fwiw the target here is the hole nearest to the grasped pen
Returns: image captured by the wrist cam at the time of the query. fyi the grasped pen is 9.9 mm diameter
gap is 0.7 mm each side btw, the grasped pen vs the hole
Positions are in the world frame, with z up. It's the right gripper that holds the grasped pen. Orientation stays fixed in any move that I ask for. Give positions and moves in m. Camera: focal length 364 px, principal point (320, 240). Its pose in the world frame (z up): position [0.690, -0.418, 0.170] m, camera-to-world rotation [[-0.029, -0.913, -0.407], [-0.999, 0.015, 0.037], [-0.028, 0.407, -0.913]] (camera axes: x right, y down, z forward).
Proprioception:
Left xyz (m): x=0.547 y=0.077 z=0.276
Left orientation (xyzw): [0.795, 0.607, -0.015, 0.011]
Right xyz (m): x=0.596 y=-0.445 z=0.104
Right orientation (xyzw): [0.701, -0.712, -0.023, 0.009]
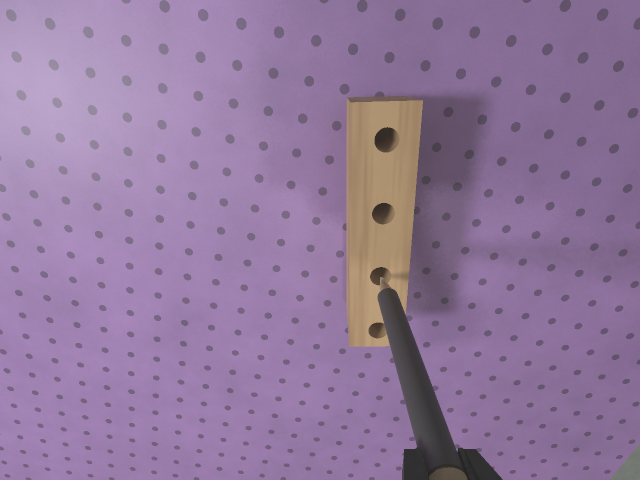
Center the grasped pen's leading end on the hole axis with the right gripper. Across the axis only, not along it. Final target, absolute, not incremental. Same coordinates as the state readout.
x=0.595 y=-0.445 z=0.104

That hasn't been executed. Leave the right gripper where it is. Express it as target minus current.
x=0.000 y=0.000 z=0.000
